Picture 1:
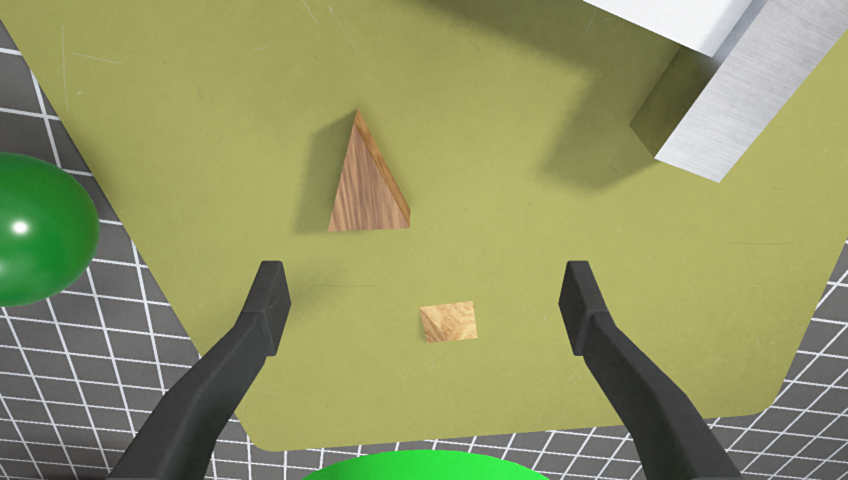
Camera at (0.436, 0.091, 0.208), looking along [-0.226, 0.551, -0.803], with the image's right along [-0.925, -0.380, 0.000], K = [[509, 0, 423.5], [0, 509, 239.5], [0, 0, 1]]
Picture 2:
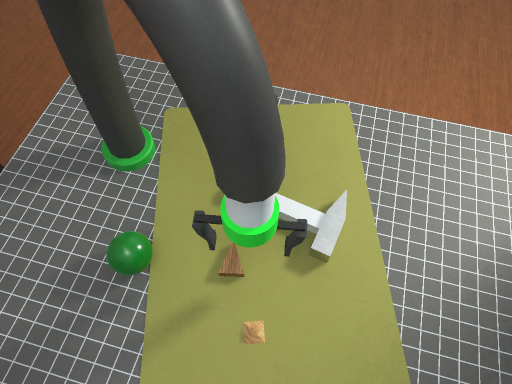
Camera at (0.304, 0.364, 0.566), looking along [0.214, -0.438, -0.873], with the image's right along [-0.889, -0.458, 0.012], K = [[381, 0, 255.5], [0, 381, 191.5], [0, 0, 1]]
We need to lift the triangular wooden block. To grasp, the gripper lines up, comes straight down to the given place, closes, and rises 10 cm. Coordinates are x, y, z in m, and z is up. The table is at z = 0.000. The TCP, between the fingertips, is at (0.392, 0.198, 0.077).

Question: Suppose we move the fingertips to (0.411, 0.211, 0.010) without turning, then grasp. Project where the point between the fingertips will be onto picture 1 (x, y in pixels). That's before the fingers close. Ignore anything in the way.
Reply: (375, 192)

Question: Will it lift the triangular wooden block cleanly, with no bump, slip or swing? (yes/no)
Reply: yes

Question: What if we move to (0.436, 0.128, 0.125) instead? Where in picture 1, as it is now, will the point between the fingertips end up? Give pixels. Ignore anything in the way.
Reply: (342, 109)

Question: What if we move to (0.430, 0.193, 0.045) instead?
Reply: (334, 187)
